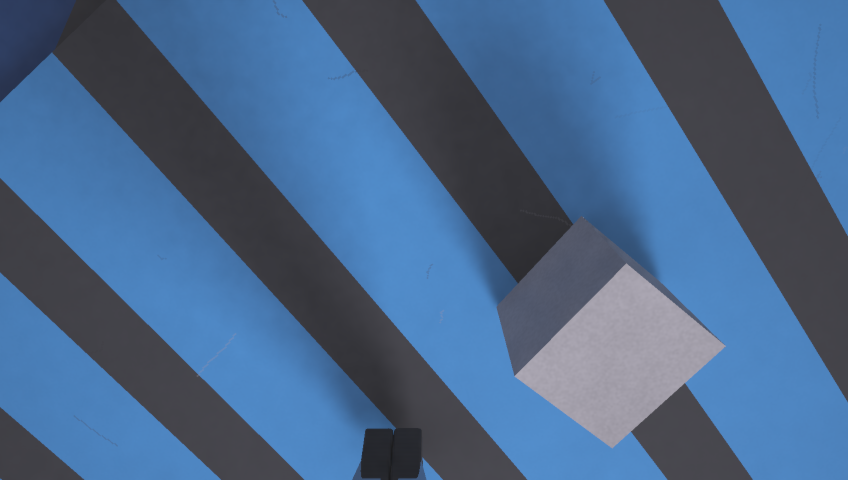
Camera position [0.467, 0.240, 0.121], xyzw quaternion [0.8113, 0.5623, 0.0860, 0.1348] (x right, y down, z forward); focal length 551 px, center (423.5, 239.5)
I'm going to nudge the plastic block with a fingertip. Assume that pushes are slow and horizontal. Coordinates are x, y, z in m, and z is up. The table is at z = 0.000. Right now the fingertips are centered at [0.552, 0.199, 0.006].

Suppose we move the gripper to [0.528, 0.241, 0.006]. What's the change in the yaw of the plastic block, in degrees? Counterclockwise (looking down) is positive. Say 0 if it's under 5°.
-11
